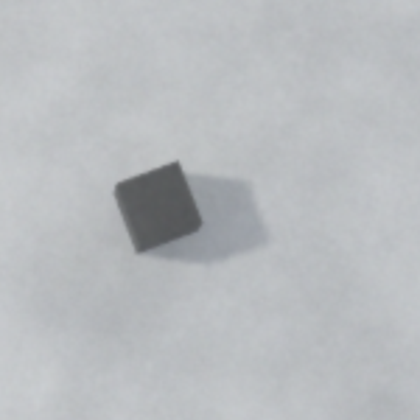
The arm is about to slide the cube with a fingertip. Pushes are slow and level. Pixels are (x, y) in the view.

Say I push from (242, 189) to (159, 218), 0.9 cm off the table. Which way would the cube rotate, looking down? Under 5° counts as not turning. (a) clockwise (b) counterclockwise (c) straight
a
